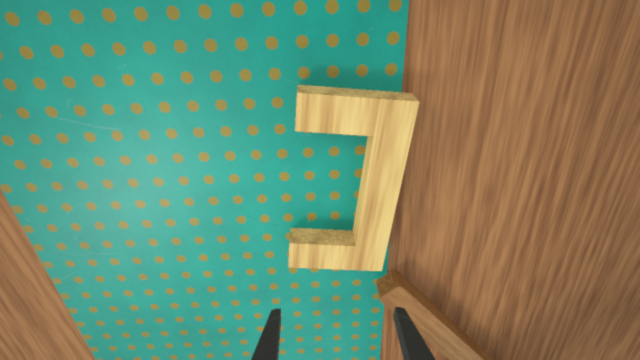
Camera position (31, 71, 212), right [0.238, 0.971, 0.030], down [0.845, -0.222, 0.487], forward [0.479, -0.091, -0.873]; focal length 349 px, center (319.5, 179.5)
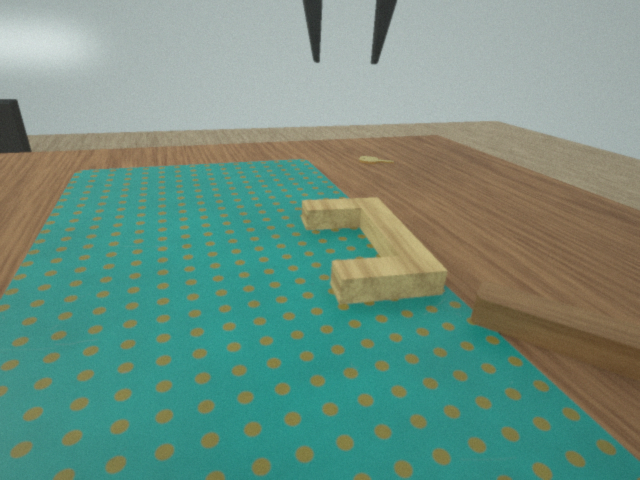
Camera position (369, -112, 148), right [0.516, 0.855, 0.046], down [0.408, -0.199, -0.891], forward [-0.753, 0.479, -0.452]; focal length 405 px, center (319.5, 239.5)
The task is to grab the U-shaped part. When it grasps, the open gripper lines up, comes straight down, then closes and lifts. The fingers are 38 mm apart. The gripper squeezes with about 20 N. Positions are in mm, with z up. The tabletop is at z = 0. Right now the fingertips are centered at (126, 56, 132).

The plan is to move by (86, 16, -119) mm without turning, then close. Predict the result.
A finger hits the U-shaped part on the way in.

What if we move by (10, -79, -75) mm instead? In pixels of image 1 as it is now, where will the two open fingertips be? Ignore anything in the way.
(158, 240) and (227, 240)

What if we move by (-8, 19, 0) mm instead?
(330, 286) and (448, 285)

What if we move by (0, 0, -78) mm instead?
(291, 192) and (362, 192)
